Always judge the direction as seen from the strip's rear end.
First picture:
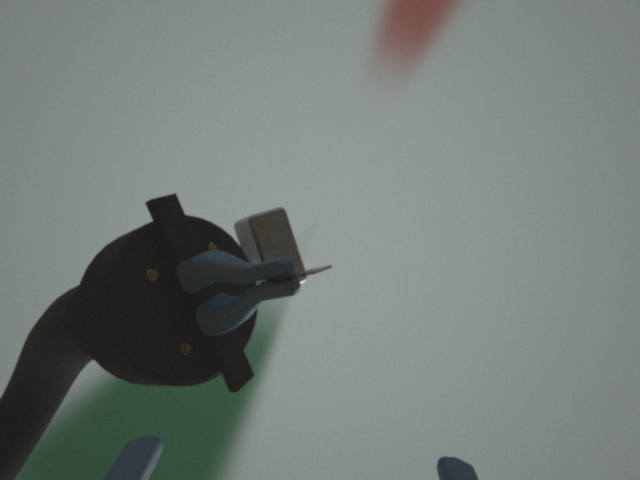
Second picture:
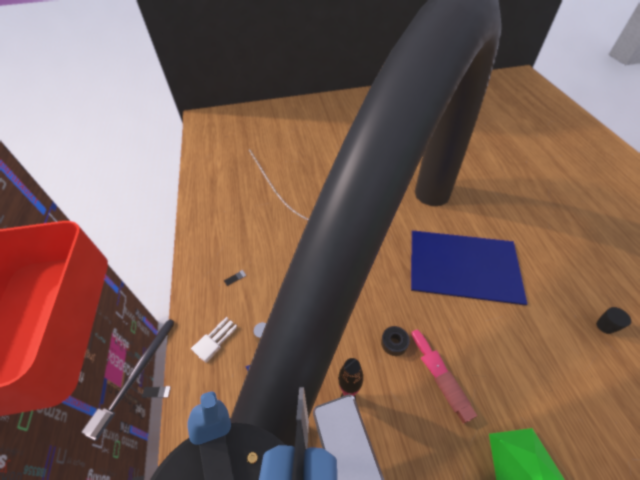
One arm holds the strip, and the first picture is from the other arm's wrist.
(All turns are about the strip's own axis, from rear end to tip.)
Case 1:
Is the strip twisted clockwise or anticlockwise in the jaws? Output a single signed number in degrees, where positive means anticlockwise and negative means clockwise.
10.6
